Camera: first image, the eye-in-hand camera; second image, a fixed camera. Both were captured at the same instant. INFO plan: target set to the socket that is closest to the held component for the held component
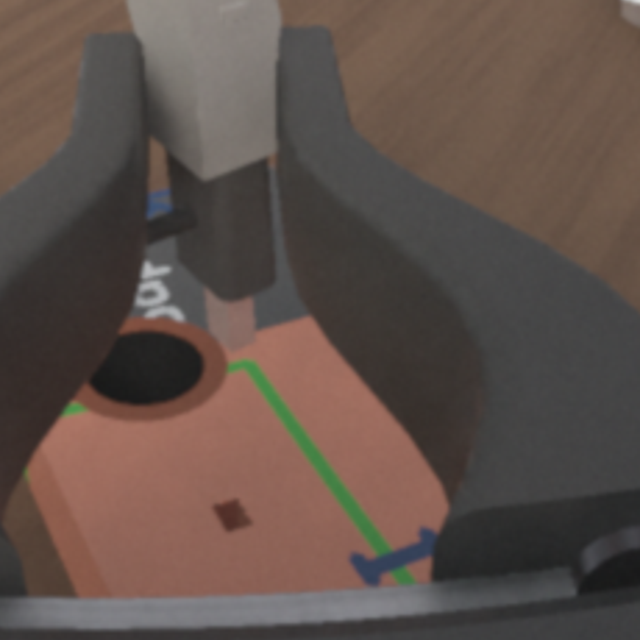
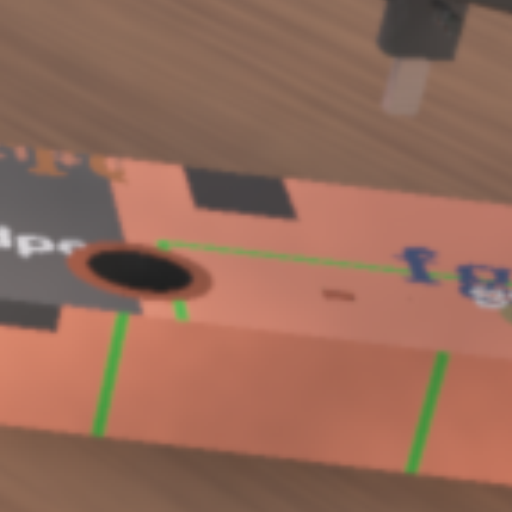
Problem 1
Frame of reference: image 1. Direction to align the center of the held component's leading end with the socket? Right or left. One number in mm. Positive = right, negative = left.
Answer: -1

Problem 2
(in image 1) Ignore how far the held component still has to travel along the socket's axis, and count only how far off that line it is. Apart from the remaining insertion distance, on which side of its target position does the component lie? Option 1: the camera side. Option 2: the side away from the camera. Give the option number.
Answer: 1

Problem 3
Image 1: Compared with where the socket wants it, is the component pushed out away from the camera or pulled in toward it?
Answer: Pulled in

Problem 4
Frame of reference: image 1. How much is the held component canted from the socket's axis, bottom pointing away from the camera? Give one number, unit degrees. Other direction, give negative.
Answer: 1

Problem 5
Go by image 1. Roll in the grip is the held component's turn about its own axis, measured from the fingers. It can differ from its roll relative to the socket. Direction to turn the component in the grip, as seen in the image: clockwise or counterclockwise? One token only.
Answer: clockwise

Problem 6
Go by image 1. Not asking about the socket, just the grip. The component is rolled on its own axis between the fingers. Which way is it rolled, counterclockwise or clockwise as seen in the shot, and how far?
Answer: Counterclockwise, 30°

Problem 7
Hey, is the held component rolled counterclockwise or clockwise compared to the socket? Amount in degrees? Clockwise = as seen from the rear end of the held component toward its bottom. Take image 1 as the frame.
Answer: counterclockwise, 10°

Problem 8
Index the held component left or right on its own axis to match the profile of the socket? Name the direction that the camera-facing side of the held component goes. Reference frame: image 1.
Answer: left

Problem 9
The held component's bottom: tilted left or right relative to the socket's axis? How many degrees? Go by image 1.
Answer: right, 2°

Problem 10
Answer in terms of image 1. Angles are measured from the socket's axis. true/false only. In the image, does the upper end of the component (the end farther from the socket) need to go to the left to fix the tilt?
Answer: false
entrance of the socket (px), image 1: (232, 514)
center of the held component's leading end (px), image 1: (232, 337)
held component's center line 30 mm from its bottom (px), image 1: (207, 62)
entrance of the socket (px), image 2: (338, 295)
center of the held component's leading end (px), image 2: (398, 111)
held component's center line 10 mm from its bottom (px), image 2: (418, 39)
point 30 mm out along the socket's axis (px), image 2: (392, 83)
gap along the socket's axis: 26 mm
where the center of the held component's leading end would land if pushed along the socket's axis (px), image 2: (351, 296)
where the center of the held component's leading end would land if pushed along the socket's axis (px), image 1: (239, 525)
